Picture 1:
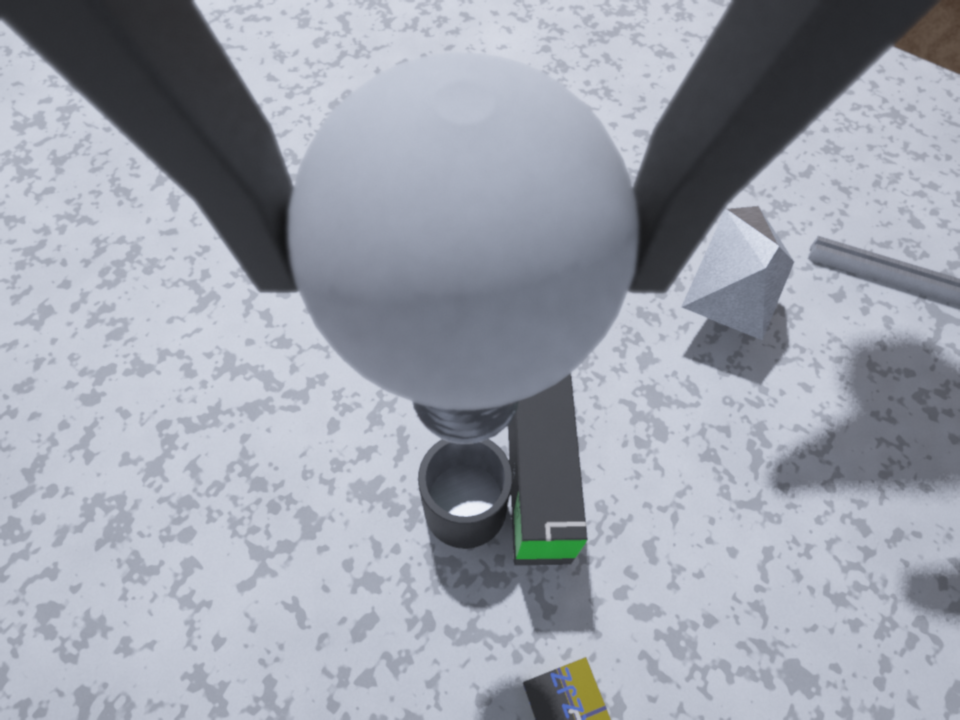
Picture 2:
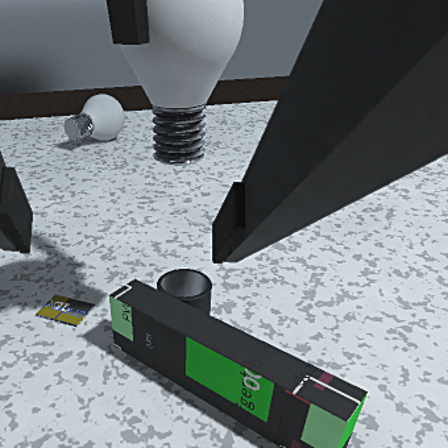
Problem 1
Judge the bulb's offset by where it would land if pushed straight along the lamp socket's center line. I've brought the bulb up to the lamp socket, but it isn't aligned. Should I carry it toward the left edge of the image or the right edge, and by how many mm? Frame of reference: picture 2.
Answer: The right edge, 3.8 mm

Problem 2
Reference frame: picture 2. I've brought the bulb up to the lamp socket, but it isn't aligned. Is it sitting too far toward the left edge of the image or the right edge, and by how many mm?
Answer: The left edge, 3.8 mm

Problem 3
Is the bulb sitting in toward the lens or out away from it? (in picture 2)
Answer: out

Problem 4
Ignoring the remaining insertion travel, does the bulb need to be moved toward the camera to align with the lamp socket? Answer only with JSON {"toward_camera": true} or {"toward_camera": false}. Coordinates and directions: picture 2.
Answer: {"toward_camera": true}

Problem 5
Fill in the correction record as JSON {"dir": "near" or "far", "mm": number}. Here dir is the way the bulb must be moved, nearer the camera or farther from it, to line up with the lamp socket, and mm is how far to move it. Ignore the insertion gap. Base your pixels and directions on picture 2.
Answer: {"dir": "near", "mm": 3.0}
